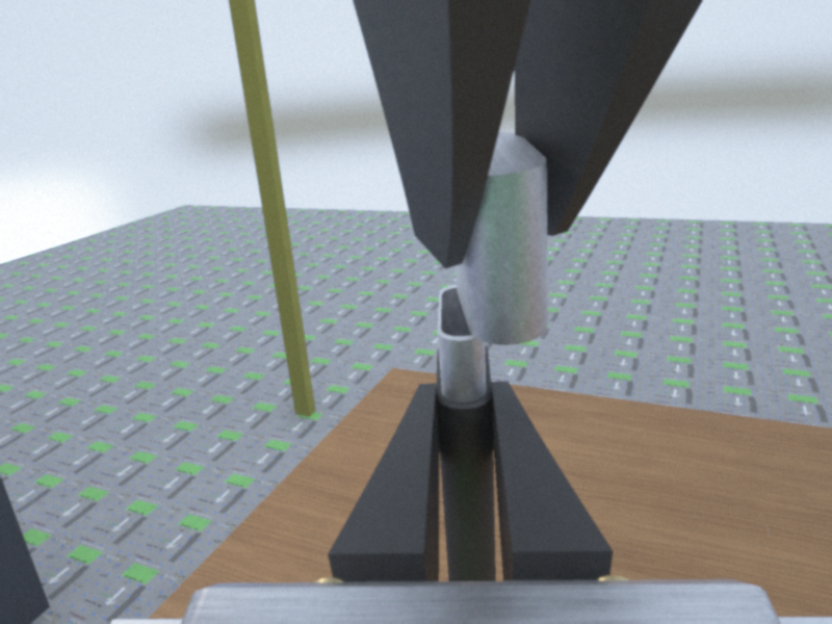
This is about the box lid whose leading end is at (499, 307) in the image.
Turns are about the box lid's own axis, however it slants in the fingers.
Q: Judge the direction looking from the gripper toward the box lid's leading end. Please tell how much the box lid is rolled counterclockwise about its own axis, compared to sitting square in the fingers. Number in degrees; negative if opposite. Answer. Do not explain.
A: -22.3
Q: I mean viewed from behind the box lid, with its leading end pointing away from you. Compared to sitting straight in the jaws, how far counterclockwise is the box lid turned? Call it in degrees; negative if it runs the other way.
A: -22.3
